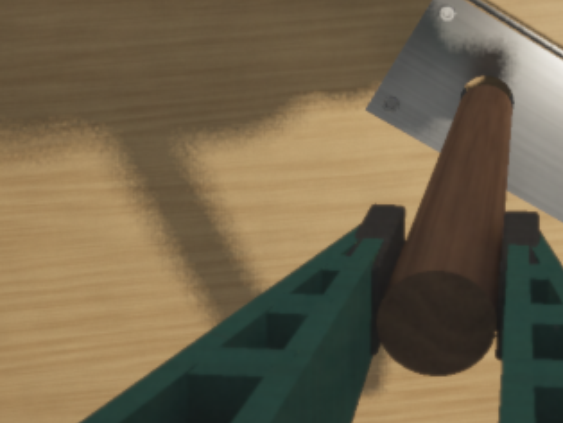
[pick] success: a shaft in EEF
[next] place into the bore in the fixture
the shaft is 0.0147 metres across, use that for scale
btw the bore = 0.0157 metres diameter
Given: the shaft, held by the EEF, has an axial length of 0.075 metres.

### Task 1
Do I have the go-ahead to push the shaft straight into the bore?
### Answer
Yes. It's lined up and straight, so guide it straight in.
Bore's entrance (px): x=486, y=102
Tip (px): x=485, y=111
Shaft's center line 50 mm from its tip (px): x=462, y=212
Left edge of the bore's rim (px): x=459, y=98
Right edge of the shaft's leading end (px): x=512, y=114
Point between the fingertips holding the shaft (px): x=454, y=244
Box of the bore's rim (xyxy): [459, 76, 514, 128]
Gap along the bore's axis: 7.5 mm
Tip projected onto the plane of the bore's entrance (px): x=486, y=102
